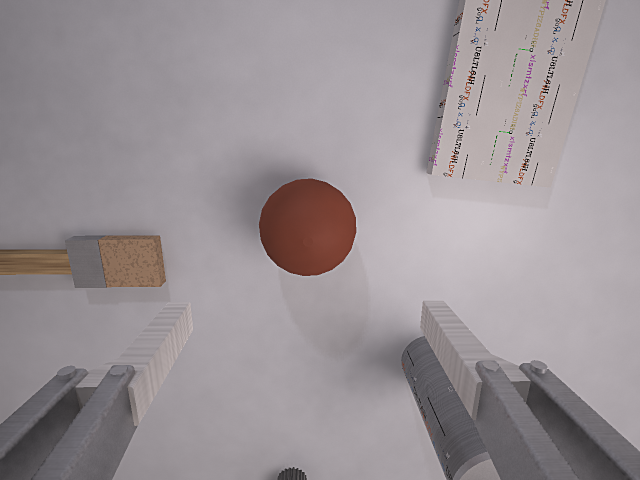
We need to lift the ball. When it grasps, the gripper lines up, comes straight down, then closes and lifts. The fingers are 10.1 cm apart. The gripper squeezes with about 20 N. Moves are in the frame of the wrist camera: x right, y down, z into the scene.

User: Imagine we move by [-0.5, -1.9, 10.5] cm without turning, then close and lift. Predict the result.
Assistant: It slips out of the fingers as they lift.

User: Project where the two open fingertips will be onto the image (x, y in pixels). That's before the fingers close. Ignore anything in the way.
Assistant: [236, 259] and [375, 259]

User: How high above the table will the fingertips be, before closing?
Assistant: 5.1 cm

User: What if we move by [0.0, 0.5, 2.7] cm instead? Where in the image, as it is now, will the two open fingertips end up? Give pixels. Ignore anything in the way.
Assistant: [211, 315] and [407, 313]

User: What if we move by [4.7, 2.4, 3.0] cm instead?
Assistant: [302, 350] and [493, 348]
